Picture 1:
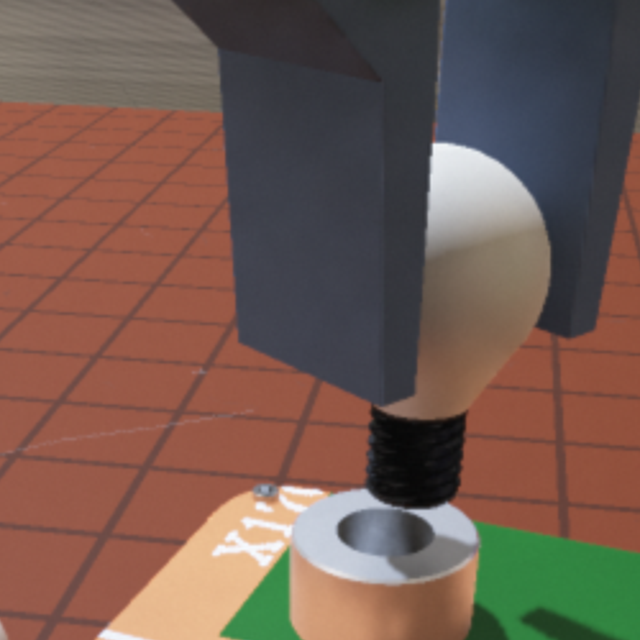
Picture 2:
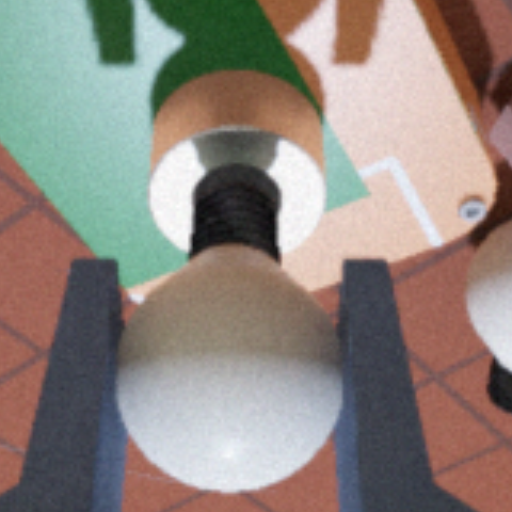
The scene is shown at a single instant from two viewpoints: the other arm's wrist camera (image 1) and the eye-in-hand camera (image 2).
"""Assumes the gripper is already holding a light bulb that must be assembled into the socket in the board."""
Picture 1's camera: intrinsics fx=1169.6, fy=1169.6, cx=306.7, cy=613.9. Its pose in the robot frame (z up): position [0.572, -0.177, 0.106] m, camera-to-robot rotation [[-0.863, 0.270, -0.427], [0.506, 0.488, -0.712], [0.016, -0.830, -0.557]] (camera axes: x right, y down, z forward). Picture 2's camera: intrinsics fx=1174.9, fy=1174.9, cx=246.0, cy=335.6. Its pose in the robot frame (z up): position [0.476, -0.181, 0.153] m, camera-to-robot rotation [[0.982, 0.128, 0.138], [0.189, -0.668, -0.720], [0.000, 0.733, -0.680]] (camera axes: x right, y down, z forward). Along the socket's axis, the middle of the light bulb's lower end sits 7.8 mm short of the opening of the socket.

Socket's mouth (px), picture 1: (385, 531)
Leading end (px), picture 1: (411, 489)
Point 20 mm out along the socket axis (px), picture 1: (394, 387)
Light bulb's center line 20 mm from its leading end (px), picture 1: (425, 334)
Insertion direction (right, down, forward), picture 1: [-0.02, 0.83, 0.56]
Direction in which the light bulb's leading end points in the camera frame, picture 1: [-0.03, 0.84, 0.54]
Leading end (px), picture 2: (235, 215)
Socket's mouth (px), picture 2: (237, 200)
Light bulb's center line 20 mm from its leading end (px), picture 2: (231, 327)
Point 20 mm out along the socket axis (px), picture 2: (236, 304)
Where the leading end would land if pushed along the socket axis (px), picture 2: (236, 177)
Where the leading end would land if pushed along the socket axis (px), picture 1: (407, 543)

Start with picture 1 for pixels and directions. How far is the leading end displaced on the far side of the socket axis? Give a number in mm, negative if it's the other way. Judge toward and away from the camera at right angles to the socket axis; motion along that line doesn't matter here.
-2.7

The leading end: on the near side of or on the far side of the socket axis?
Near side
